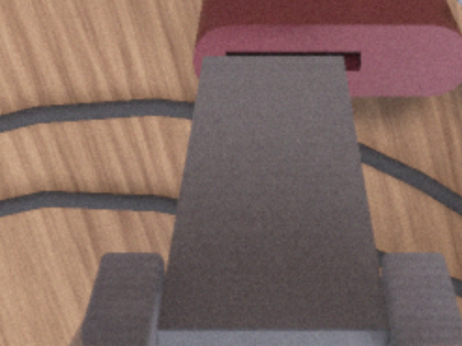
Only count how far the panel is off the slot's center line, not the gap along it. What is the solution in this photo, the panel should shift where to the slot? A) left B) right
B
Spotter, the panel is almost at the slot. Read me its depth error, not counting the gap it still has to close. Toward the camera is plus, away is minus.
+2.9 mm
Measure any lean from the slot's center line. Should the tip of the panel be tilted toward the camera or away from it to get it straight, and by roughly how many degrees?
Toward the camera, 3°
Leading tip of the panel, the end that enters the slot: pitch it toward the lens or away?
Toward the lens
